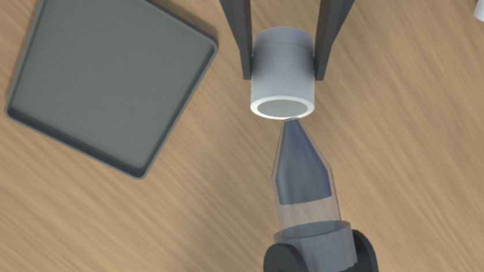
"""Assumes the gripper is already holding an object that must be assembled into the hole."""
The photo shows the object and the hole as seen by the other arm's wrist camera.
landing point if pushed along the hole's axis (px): [290, 75]
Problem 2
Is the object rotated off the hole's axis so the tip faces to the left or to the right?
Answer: left
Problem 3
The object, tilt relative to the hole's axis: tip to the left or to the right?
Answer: left
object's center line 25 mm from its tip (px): [304, 190]
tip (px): [290, 118]
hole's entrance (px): [282, 109]
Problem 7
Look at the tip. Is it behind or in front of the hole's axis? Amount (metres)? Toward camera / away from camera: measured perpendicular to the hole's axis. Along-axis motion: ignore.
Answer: 0.033 m in front
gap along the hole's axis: 0.016 m
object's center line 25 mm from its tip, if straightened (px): [289, 191]
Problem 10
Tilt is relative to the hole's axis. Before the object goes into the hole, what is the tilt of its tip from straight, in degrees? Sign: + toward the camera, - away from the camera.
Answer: +15°
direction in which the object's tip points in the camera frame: [-0.18, -0.98, 0.03]
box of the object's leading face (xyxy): [283, 116, 298, 119]
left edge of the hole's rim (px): [256, 108]
